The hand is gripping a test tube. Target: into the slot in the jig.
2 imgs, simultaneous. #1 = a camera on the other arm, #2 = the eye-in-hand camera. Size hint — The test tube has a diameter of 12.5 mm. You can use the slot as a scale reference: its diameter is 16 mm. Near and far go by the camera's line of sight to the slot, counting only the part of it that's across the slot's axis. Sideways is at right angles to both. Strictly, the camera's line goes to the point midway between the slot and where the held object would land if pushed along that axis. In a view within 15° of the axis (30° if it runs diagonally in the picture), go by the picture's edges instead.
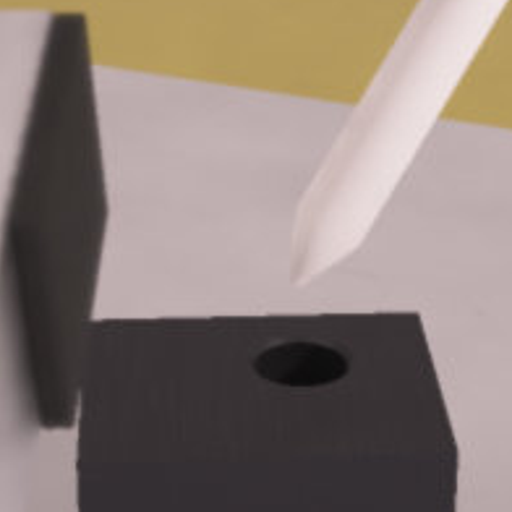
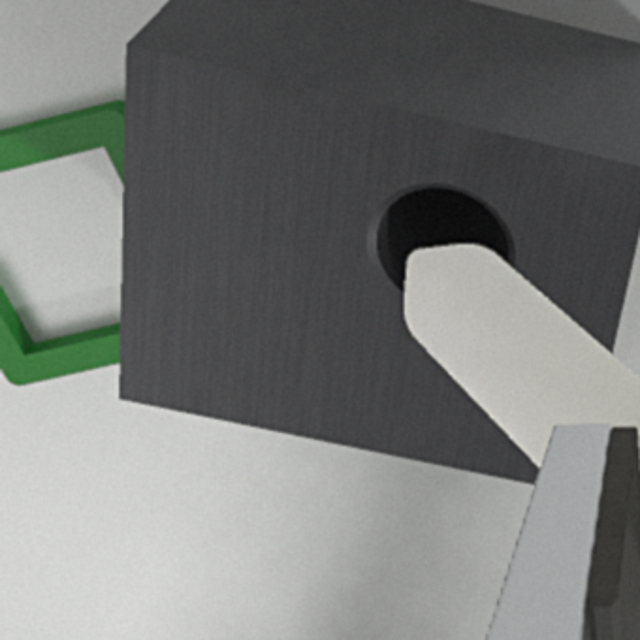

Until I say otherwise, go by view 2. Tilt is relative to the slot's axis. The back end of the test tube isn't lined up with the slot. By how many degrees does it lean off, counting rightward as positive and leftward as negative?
+28°
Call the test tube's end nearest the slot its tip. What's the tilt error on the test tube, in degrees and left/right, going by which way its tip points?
28° left
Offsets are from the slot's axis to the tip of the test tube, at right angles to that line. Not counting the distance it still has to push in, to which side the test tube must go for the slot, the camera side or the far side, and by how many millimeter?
To the far side, 4.5 mm.
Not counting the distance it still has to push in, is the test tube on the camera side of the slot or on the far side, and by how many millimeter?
On the camera side, 4.5 mm.
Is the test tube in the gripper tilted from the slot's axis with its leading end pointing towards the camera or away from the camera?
Away
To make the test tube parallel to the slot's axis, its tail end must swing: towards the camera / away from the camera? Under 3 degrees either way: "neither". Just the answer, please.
Away
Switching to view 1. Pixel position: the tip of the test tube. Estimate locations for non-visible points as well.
[294, 282]
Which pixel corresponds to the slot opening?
[301, 360]
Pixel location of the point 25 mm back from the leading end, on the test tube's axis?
[368, 158]
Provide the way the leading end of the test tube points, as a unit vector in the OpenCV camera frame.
[-0.51, 0.85, 0.15]
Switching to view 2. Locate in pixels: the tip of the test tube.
[420, 262]
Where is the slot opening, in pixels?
[441, 252]
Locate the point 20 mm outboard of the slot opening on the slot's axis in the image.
[412, 332]
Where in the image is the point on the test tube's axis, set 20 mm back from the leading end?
[493, 331]
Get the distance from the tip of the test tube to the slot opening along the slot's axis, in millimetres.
12.6
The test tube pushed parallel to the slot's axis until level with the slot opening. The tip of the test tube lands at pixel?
[439, 215]
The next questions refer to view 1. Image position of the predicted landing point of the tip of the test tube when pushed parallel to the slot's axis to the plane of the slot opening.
[293, 347]
